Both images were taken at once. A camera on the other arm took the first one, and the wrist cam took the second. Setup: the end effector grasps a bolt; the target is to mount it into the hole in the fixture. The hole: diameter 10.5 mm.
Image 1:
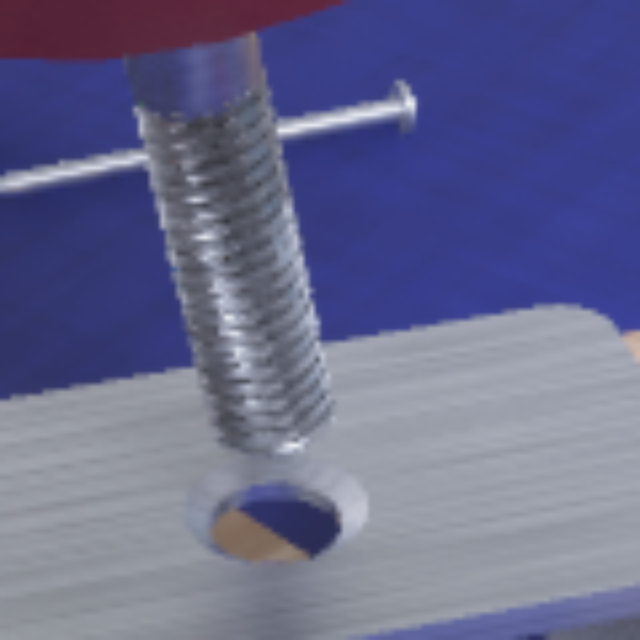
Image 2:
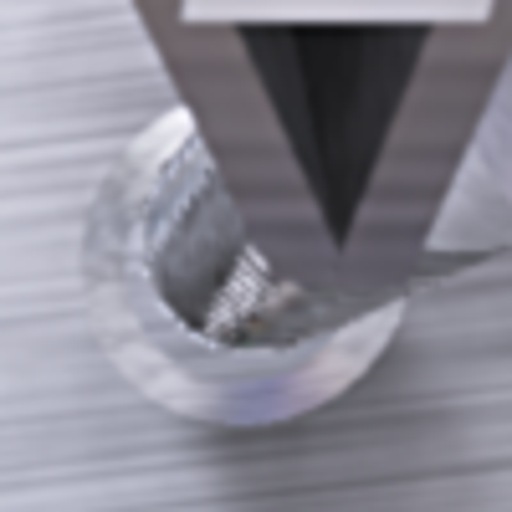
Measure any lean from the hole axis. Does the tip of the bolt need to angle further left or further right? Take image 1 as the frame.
Further left
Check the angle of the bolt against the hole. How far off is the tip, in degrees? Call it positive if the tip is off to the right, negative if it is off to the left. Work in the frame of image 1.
+8°
